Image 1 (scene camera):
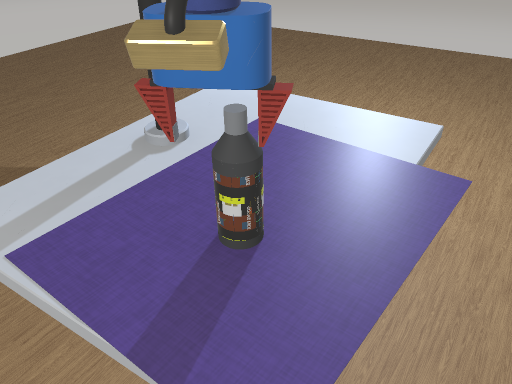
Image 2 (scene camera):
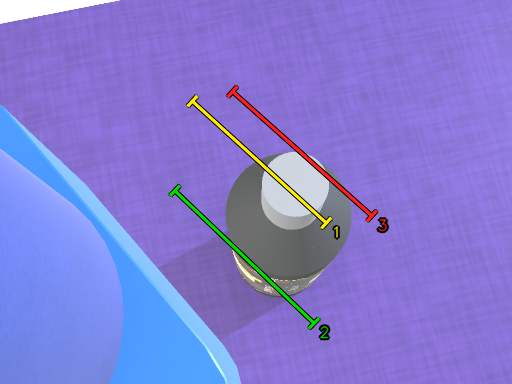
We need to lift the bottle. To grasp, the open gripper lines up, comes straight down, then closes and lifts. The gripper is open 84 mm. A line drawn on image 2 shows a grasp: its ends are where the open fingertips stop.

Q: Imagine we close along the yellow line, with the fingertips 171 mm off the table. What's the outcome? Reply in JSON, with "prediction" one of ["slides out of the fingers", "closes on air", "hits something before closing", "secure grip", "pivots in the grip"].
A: {"prediction": "secure grip"}

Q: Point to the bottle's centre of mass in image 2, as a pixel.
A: (283, 233)
